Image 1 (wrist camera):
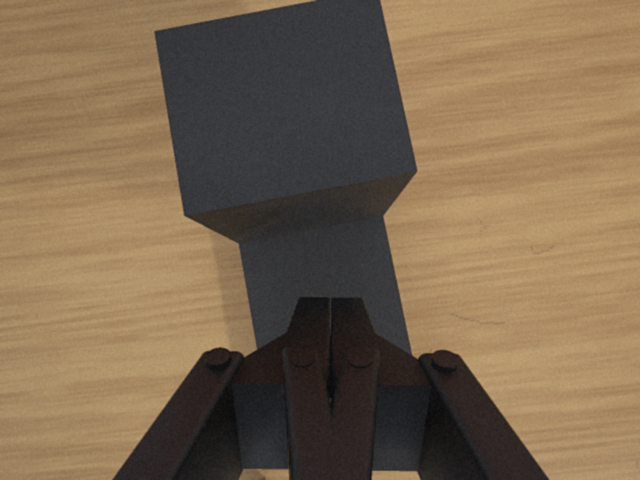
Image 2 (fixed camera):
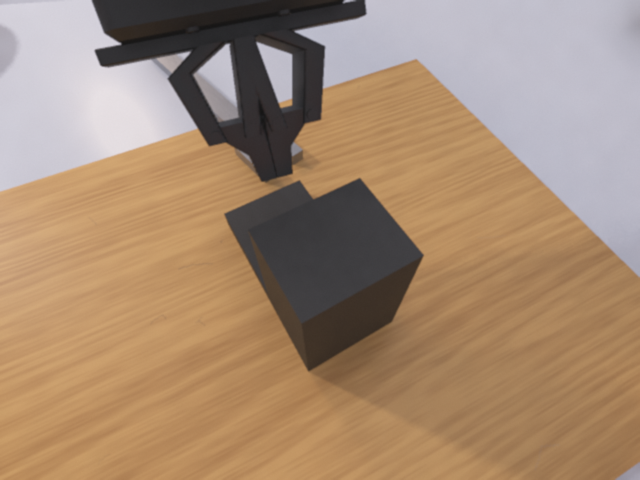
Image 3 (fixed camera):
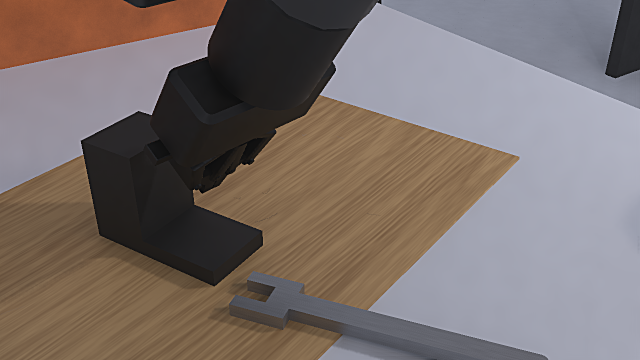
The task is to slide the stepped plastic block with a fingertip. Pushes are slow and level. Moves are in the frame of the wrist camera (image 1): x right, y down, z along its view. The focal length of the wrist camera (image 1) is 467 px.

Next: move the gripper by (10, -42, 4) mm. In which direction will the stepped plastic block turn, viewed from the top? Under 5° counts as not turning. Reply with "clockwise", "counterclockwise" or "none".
counterclockwise
